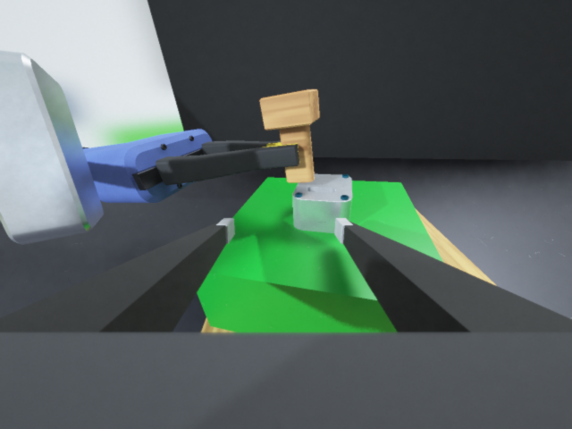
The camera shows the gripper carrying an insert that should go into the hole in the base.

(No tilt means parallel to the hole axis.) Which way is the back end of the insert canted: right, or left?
It's canted left.

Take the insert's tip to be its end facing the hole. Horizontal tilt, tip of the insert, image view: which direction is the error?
Right

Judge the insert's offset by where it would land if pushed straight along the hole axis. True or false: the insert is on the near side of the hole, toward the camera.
False

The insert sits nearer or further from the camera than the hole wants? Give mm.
Further, 3 mm.

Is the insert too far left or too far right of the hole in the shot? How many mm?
Left, 16 mm

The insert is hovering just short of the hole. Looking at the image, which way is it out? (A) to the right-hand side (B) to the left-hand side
B

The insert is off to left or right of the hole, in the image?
Left
